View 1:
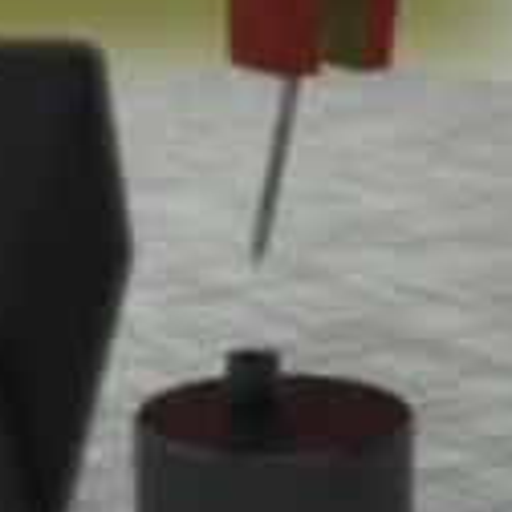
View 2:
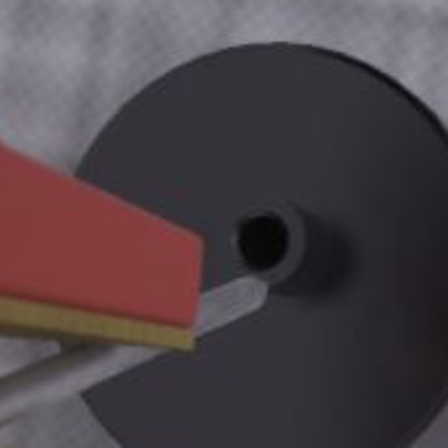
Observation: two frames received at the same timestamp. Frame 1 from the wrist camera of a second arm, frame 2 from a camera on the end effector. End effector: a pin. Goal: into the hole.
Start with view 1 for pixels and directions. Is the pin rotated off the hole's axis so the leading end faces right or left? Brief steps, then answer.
Leading end at [255, 268]
30 mm back along its center line: [287, 100]
If it were straight, that would be at [254, 98]
The difference has a component of 33.6 px right
At about 5.83 px/mm, that's 33.6 / 5.83 = 5.8 mm
Its back end leans asin(5.8 / 30) = 11° that way, so its leading end points left
Final answer: left
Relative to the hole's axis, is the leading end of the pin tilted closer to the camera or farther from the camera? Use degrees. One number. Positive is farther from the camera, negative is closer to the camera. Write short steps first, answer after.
If it were straight, the pin would be seen about 77° from end-on
It's seen about 86° from end-on
Its back end leans 86 - 77 = 9° farther from the camera, so its leading end points closer to the camera
Final answer: -9
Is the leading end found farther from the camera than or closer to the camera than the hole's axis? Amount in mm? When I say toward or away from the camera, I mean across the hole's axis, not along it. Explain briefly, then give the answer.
View 1: leading end at [255, 268], hole at [252, 355]
View 2: leading end at [266, 285], hole at [260, 240]
Let g be the gap along the axis, d the offset away from view 1's camera, and s the offset to the right in view 1
s ≈ 0.8 mm
In view 1 it looks 15.4 mm out along the axis: 0.96 g + 0.27 d = 15.4
In view 2 it looks -2.0 mm out along the axis: 0.33 g - 0.87 d + 0.36 s = -2.0
Solving: g = 13.8 mm, d = 7.9 mm
Final answer: farther, 7.9 mm
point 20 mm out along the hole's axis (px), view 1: [251, 242]
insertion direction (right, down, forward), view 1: [-0.02, 0.97, 0.24]
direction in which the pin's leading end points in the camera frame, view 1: [-0.19, 0.98, 0.08]
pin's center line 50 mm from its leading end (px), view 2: [16, 395]
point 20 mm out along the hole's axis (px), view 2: [190, 214]
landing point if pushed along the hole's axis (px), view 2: [309, 298]
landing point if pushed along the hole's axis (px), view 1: [256, 343]
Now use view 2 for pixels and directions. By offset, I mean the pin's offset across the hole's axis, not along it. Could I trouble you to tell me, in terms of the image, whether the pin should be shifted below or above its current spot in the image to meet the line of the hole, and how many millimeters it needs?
Above, 3.9 mm
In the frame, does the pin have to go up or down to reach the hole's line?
It has to go up in the frame.
